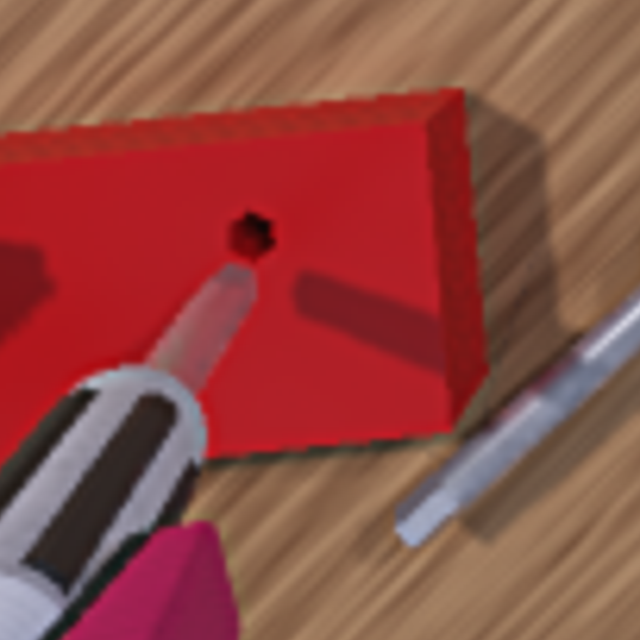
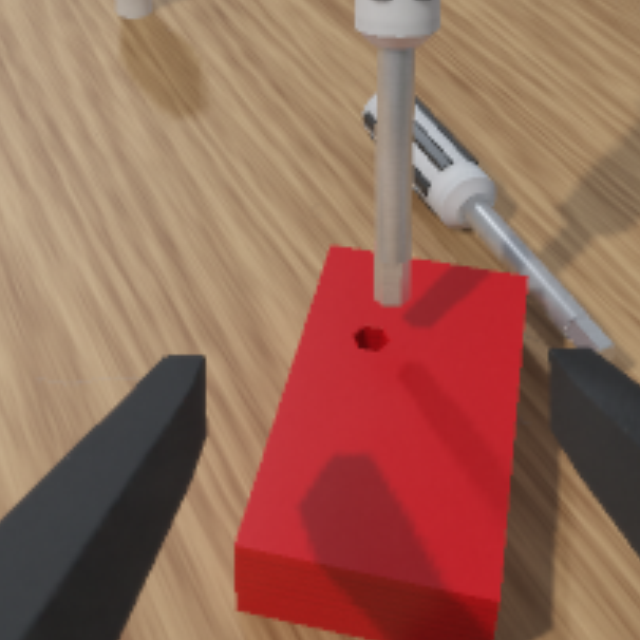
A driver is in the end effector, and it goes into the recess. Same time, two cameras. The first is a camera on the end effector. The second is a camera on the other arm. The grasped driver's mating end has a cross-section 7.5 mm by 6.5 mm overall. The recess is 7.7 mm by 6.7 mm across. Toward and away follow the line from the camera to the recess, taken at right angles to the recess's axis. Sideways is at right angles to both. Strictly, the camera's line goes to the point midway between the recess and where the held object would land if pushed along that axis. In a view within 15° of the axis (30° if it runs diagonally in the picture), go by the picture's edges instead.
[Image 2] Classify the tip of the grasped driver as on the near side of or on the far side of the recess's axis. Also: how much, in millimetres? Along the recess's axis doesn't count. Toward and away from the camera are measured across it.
Far side, 1.1 mm
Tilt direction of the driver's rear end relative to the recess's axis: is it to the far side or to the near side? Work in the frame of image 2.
Far side
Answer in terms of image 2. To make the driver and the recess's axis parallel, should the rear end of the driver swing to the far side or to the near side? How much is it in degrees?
Near side, 15°
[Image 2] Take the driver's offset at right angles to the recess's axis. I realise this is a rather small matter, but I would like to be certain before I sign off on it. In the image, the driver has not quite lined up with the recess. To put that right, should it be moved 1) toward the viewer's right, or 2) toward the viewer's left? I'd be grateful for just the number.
2
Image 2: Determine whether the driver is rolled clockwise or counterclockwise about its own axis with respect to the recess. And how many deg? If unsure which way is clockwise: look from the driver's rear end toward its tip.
Can't tell exactly from this view: probably between 18° clockwise and 12° counterclockwise. I'd look again from closer, or from another side.
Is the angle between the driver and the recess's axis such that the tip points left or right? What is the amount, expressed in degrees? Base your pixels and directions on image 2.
Right, 3°
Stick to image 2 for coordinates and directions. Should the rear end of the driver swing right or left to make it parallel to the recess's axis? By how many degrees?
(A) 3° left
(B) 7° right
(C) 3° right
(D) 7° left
C
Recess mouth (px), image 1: [251, 237]
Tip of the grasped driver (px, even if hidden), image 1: [232, 288]
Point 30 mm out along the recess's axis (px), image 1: [144, 326]
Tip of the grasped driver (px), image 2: [391, 300]
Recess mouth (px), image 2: [371, 337]
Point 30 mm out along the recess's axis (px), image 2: [377, 226]
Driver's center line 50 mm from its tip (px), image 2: [396, 67]
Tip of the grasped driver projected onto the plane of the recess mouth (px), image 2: [389, 335]
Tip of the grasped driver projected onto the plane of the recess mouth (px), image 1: [263, 261]
